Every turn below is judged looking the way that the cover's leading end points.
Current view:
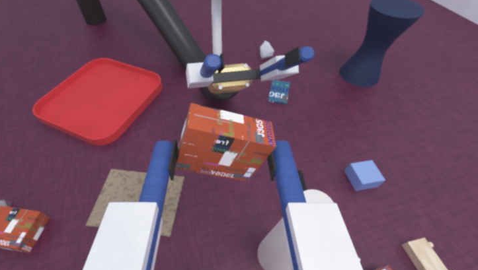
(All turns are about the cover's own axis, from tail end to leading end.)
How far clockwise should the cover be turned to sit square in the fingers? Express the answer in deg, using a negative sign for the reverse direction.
-18
